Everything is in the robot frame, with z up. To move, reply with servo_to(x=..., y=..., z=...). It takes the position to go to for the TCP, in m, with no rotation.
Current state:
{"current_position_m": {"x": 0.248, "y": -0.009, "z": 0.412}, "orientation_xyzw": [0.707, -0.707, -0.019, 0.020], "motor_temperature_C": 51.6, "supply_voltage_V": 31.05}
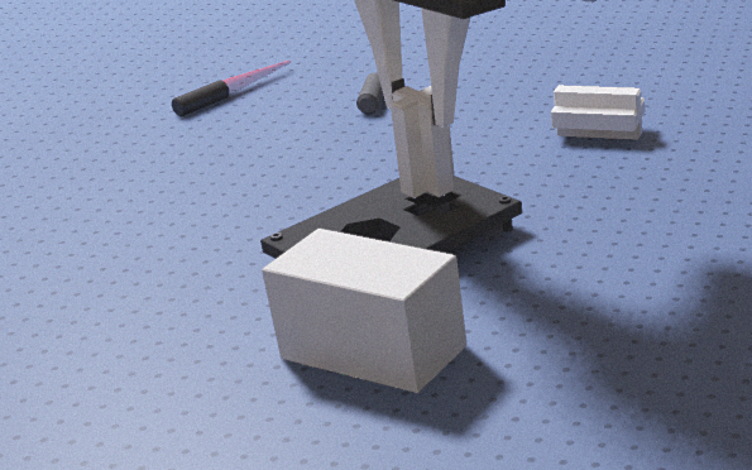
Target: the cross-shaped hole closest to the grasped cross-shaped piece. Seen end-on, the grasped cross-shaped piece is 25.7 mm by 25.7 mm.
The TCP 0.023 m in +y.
servo_to(x=0.248, y=0.014, z=0.412)
